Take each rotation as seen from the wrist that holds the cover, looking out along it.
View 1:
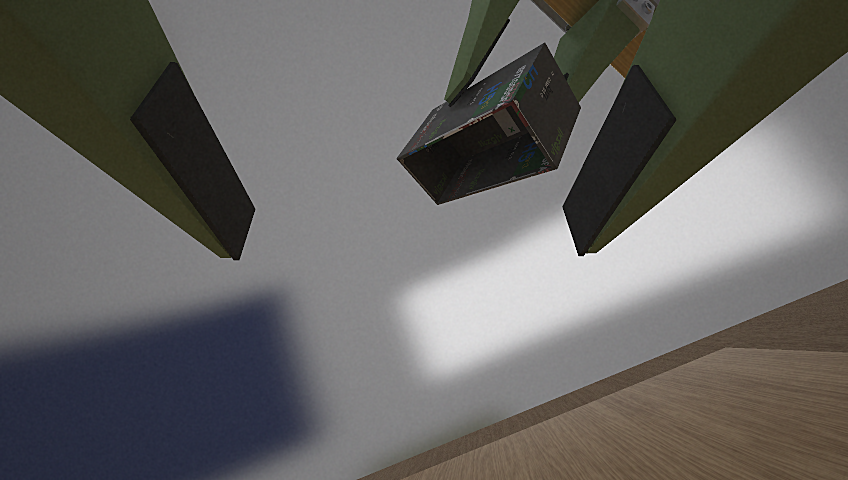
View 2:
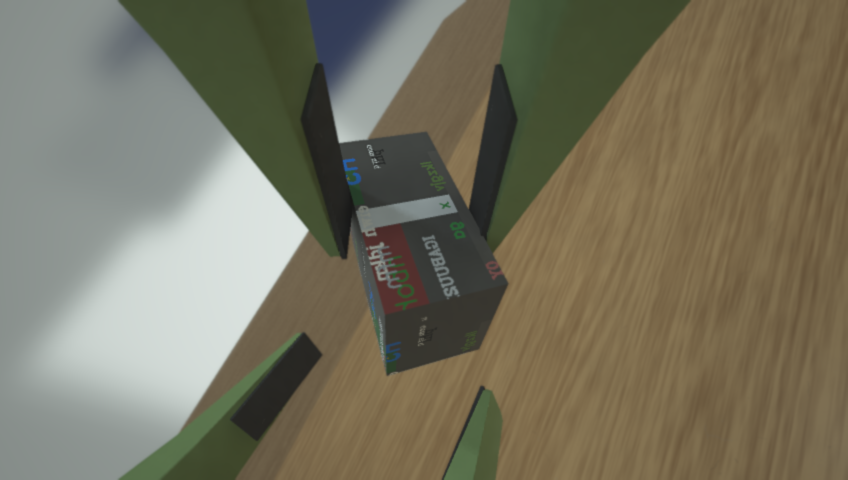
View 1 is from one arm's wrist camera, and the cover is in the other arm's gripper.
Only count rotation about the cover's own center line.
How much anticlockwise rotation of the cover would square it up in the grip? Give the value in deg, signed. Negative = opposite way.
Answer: -16
